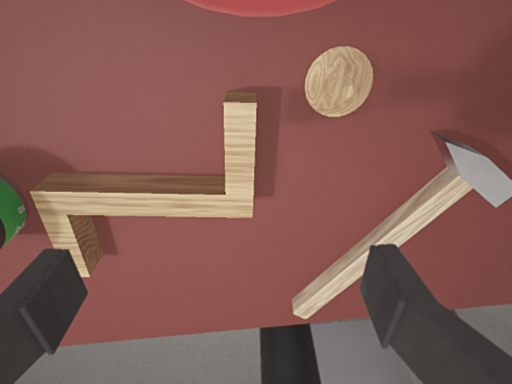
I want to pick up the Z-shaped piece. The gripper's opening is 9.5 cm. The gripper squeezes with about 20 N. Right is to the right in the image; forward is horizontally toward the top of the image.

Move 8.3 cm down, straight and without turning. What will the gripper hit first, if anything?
Nothing

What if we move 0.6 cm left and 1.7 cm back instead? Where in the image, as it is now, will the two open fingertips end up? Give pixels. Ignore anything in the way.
(79, 305) and (340, 301)

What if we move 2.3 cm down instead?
(108, 227) and (345, 224)

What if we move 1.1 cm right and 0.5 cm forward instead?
(109, 260) and (399, 256)

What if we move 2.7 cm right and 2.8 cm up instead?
(133, 352) and (501, 345)

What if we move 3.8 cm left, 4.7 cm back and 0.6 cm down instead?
(30, 340) and (252, 336)
